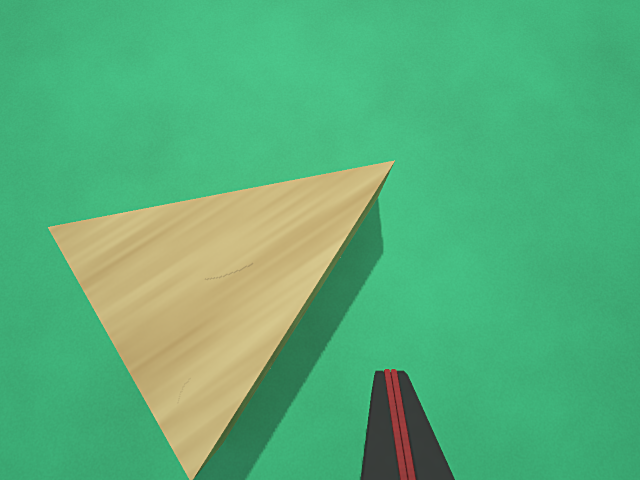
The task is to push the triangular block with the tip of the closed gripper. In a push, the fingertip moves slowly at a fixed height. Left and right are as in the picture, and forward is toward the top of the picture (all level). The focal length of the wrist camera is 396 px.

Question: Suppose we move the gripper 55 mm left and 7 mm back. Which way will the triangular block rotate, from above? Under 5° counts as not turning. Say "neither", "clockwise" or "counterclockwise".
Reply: clockwise
